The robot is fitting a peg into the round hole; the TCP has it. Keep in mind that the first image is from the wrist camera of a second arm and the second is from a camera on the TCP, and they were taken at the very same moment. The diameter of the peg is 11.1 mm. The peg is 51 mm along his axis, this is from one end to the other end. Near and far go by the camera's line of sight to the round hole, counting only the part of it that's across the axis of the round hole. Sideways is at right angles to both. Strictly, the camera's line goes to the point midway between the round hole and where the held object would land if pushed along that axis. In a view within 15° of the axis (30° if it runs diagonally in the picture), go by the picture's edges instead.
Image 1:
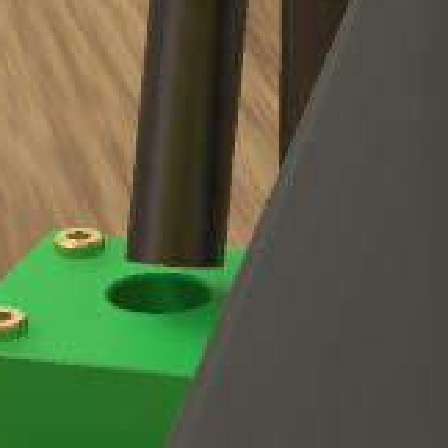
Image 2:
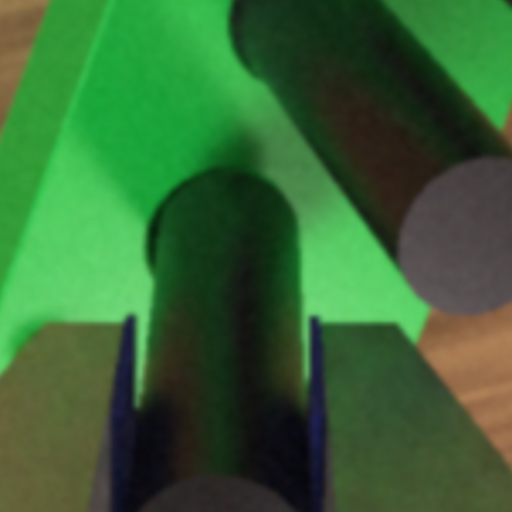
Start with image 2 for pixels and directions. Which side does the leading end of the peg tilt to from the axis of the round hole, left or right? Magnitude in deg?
11 deg right
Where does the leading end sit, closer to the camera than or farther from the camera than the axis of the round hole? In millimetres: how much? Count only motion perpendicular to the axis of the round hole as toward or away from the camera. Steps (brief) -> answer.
Image 2: leading end at (229, 238), round hole at (219, 236)
Image 1: leading end at (174, 262), round hole at (160, 292)
Let g be the gap along the axis, d the offset away from image 2's camera, and s the offset to the right in image 2
s ≈ 0.7 mm
In image 2 it looks 0.5 mm out along the axis: 0.51 g + 0.86 d = 0.5
In image 1 it looks 3.3 mm out along the axis: 0.93 g - 0.19 d - 0.33 s = 3.3
Solving: g = 3.5 mm, d = -1.5 mm
So: 1.5 mm closer
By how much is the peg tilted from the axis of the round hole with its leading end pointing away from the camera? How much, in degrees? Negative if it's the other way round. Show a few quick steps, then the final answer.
Leading end at (229, 238)
30 mm back along its center line: (222, 404)
If it were straight, that would be at (347, 438)
The difference has a component of 83.6 px closer to the camera
At about 12.57 px/mm, that's 83.6 / 12.57 = 6.7 mm
Its tail end leans asin(6.7 / 30) = 13° that way, so its leading end points farther from the camera
So: 13
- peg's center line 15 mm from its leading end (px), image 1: (187, 129)
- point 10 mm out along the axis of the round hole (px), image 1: (159, 208)
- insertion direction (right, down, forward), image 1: [-0.05, 0.95, 0.30]
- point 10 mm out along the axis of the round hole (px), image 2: (253, 295)
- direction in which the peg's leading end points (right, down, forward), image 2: [-0.05, -0.17, 0.98]
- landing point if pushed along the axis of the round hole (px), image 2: (218, 218)
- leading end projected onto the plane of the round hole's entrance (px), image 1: (174, 291)
